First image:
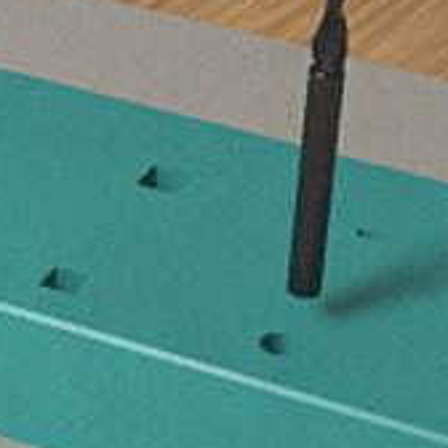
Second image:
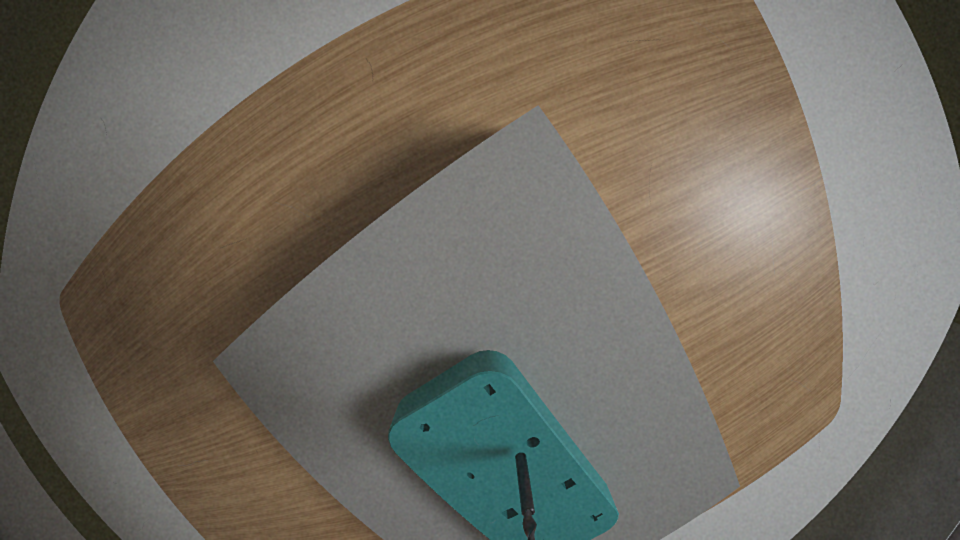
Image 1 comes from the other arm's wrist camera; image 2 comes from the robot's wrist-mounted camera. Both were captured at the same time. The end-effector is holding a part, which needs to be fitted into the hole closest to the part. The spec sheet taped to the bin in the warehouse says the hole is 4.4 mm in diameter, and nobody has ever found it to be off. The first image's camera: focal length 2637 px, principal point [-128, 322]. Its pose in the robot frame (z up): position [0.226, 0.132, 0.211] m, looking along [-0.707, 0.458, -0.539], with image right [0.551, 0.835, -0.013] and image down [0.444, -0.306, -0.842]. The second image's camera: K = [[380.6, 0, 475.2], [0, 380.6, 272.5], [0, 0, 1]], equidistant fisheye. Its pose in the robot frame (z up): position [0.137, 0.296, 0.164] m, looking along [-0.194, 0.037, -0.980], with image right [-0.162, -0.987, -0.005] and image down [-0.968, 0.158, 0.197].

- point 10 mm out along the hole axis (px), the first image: [287, 260]
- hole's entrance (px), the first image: [280, 343]
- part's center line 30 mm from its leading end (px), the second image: [529, 524]
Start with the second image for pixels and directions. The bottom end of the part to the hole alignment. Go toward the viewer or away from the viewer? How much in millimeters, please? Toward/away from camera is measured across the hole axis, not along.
toward, 2 mm
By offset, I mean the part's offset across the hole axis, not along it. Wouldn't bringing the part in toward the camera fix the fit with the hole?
Yes
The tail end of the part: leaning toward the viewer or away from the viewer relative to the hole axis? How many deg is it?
toward, 1°
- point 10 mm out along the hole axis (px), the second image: [537, 461]
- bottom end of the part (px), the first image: [303, 292]
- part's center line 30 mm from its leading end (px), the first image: [331, 29]
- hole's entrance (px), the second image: [533, 442]
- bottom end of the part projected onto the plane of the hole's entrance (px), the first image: [301, 320]
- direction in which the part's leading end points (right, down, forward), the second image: [0.02, -0.19, 0.98]
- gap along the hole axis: 3 mm
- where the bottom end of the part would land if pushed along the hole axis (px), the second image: [519, 449]
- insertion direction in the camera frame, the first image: [0.01, 0.84, 0.54]
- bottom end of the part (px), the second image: [520, 456]
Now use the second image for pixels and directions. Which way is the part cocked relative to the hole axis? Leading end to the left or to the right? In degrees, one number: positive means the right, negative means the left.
+1
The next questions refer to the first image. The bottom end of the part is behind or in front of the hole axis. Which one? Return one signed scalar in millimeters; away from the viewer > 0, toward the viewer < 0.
+5
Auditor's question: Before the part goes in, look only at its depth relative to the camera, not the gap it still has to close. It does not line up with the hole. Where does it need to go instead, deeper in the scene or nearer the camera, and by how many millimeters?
Nearer the camera, 5 mm
